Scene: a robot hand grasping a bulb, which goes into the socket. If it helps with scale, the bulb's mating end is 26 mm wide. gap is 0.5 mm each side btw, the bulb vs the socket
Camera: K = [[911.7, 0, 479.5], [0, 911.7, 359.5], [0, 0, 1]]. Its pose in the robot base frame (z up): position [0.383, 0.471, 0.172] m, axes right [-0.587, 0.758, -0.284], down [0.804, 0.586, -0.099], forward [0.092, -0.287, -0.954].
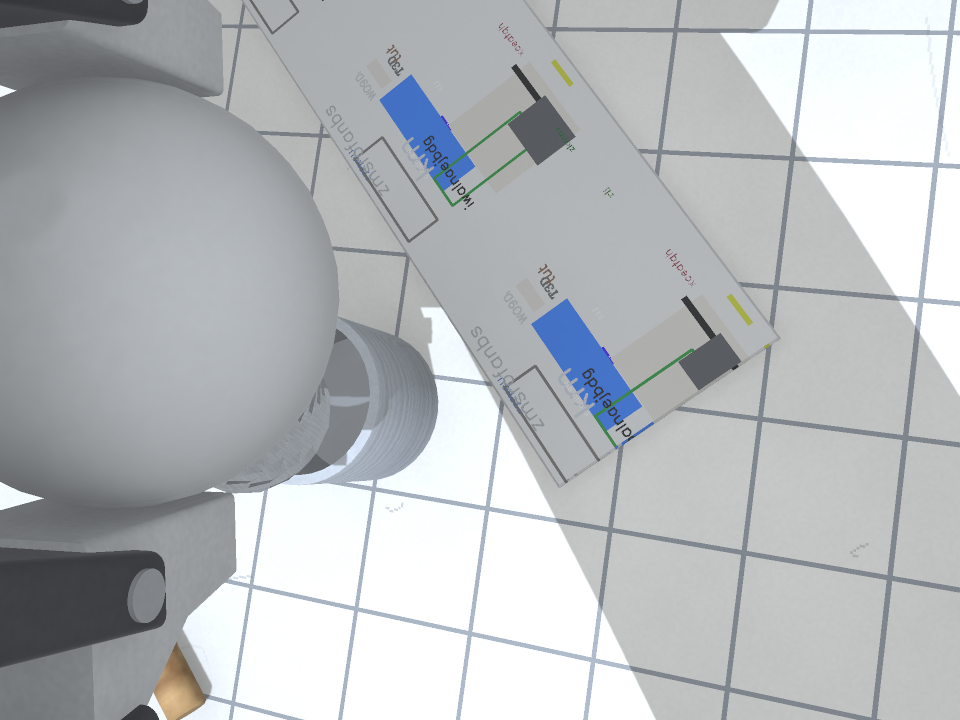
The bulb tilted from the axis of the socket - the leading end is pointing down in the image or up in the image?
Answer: Down
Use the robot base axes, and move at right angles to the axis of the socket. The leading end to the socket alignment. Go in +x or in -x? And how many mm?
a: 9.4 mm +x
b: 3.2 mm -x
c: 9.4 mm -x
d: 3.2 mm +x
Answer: b
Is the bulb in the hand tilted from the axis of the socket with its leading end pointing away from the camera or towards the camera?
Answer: Away
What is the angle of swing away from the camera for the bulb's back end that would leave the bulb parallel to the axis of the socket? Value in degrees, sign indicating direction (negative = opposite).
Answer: 16
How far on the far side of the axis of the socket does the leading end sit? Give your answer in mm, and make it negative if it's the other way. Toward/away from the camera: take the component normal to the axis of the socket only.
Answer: 0.2
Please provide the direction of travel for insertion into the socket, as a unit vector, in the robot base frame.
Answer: [0.00, 0.00, -1.00]
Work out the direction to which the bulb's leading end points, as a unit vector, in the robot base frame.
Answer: [0.31, -0.12, -0.94]
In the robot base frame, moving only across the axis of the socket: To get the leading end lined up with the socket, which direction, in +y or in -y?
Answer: -y
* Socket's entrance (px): [297, 396]
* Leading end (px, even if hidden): [251, 413]
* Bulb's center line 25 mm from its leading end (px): [206, 370]
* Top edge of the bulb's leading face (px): [264, 342]
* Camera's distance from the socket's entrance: 16.0 cm
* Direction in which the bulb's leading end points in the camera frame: [-0.01, 0.28, 0.96]
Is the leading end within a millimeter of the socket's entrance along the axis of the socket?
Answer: No
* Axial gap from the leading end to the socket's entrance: 13.9 mm
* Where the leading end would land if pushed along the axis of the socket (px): [293, 416]
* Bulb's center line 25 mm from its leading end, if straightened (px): [151, 404]
